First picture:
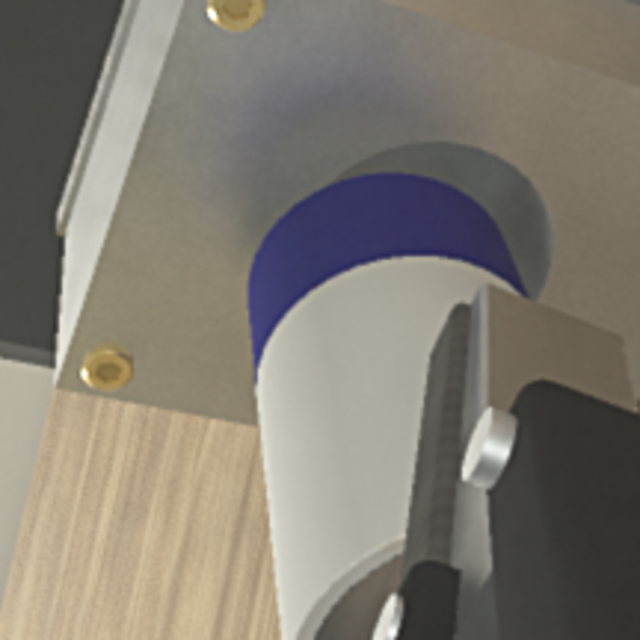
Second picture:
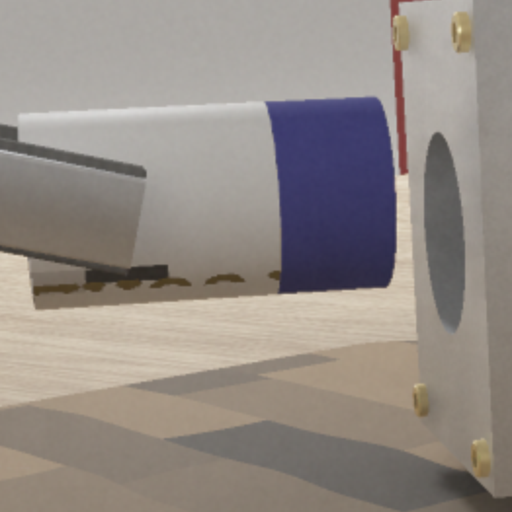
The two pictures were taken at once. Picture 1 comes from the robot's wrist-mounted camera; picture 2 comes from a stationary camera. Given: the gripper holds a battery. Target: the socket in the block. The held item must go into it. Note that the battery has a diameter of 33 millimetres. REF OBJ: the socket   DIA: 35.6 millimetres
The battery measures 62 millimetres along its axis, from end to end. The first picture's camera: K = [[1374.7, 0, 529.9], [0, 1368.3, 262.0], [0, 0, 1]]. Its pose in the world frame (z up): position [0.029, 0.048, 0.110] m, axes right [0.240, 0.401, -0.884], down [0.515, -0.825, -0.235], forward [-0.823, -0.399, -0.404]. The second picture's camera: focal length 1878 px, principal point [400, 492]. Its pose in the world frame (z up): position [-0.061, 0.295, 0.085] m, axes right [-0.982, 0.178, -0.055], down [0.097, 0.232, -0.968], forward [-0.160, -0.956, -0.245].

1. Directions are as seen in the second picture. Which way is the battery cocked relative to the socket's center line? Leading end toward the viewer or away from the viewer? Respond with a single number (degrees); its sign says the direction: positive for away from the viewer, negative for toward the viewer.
0
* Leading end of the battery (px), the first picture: [381, 288]
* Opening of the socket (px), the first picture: [424, 261]
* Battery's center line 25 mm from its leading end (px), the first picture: [412, 409]
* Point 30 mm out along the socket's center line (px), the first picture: [470, 394]
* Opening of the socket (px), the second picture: [443, 233]
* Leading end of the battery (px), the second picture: [382, 192]
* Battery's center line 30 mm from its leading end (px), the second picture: [209, 202]
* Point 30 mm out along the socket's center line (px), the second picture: [274, 246]
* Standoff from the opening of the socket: 10.6 mm
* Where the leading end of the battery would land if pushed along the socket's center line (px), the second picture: [441, 188]
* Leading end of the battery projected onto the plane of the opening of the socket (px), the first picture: [369, 245]
